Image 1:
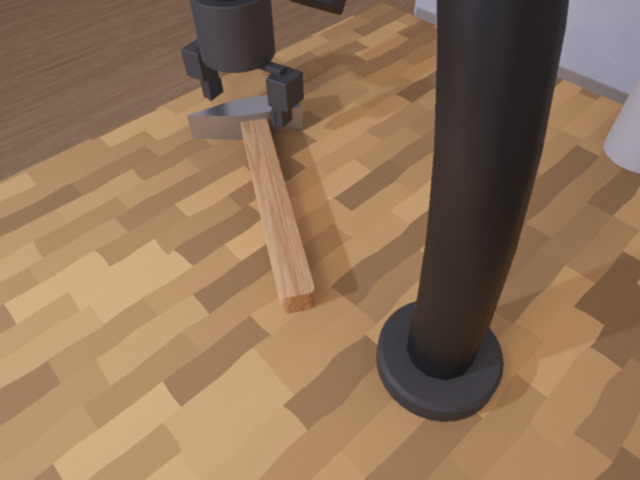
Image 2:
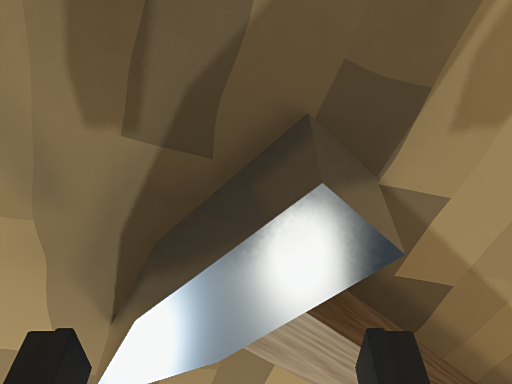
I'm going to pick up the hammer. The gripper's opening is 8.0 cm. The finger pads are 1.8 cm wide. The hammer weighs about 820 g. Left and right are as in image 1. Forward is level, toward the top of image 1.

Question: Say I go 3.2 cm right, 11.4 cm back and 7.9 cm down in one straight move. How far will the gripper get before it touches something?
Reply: About 0.7 cm
